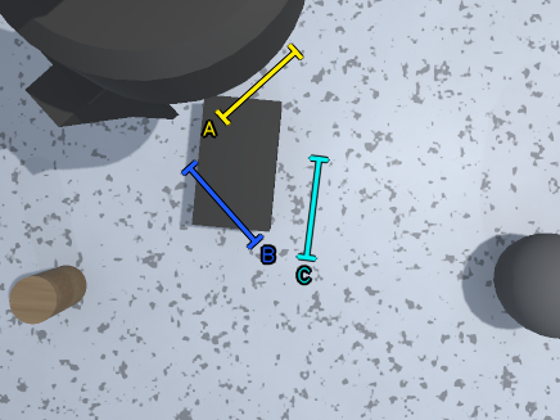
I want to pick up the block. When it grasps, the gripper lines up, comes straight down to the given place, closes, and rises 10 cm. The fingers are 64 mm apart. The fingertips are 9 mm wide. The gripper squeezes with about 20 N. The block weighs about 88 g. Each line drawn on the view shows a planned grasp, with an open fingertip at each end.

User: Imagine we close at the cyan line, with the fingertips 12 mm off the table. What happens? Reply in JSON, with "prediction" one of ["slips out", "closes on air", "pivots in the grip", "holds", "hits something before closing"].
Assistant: {"prediction": "closes on air"}
